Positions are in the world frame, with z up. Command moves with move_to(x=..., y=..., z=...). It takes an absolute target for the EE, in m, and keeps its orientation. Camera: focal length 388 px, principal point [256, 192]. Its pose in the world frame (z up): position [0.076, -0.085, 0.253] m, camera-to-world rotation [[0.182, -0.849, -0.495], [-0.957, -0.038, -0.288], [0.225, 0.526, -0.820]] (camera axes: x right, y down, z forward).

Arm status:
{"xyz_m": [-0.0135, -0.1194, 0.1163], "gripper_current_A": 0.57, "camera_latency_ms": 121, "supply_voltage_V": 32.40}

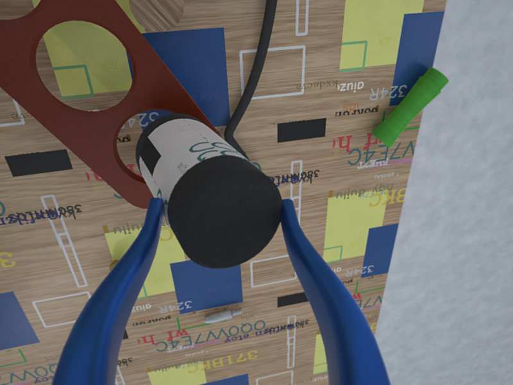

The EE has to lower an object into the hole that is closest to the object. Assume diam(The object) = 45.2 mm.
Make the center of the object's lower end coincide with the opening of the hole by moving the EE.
move_to(x=-0.0196, y=-0.1103, z=0.1014)

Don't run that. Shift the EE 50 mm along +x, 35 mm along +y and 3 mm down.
move_to(x=0.0365, y=-0.0844, z=0.1133)
